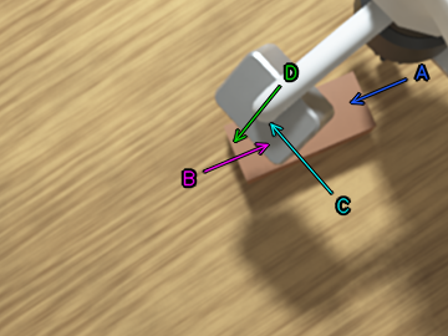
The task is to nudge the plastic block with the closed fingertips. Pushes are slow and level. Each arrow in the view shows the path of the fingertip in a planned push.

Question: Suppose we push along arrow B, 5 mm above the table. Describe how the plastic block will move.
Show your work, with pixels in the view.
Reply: The push goes from (204, 171) to (267, 144).
In the view, it goes mostly right.
The center of mass is at (299, 129).
The push's line passes through the center of mass.
Pushing right, through the center of mass, slides it with almost no turn.
Answer: It slides along with almost no turn.
